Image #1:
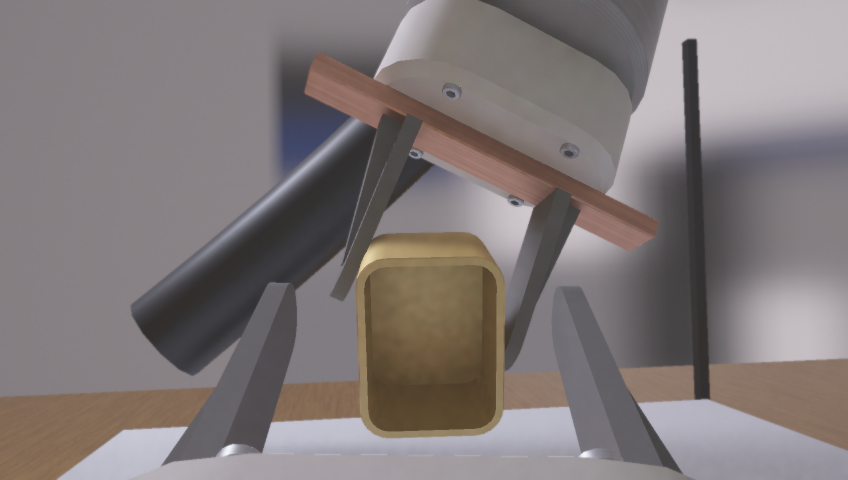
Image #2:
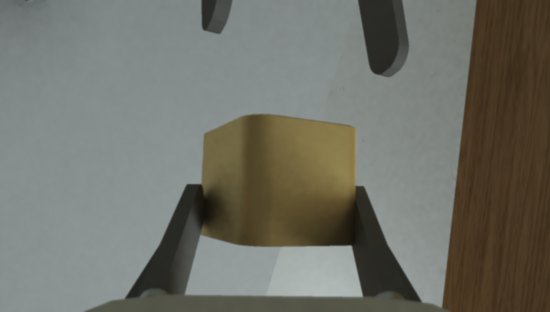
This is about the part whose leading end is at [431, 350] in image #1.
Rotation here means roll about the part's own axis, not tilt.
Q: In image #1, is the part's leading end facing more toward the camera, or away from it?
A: toward

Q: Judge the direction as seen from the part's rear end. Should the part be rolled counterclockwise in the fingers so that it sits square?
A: yes
